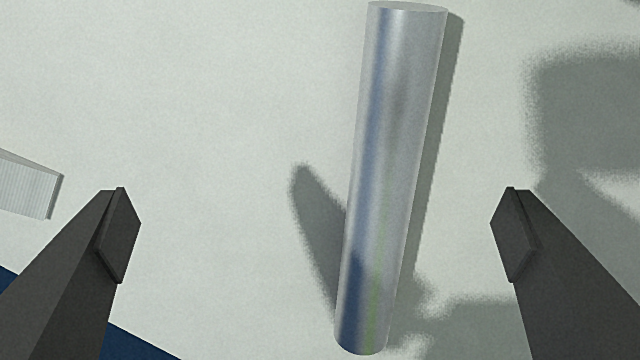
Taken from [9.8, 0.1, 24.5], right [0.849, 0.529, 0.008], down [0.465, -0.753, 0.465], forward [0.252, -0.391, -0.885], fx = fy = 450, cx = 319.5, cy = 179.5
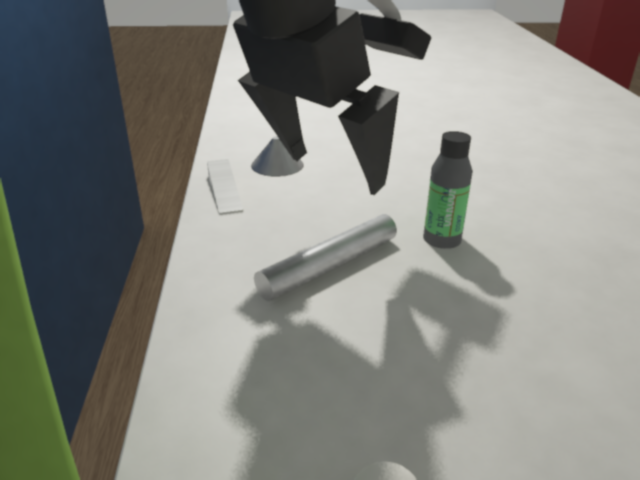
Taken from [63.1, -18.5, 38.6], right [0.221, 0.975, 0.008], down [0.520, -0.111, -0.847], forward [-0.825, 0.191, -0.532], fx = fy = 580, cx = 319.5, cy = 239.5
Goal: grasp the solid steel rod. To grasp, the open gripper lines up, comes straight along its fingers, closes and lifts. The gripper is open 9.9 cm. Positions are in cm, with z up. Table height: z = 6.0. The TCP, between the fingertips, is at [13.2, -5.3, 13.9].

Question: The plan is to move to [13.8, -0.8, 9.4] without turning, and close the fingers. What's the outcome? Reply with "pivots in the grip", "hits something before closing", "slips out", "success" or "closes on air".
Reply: closes on air

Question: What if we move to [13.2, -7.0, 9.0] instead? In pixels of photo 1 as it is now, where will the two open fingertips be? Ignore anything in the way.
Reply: [165, 171] and [422, 171]

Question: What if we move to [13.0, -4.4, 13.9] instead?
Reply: [141, 179] and [516, 179]
